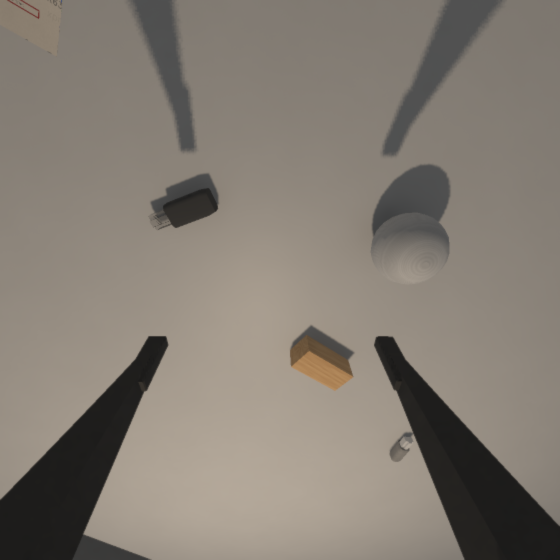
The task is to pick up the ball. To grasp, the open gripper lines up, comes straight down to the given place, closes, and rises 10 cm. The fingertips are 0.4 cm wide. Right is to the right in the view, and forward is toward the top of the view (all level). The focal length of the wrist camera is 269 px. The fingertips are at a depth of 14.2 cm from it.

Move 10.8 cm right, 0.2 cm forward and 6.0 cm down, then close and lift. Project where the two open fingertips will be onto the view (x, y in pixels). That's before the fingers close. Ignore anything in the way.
(347, 277) and (496, 278)

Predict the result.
It slips out of the fingers as they lift.
